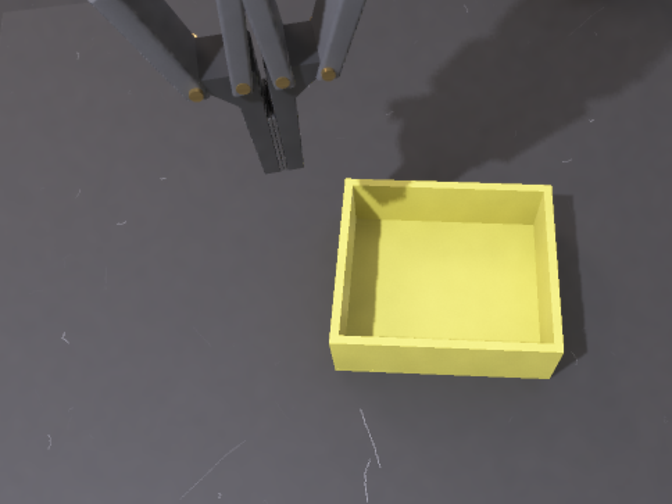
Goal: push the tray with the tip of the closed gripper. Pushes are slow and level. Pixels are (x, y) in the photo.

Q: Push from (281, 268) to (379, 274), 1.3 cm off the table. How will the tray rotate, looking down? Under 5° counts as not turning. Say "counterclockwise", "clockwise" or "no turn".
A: no turn
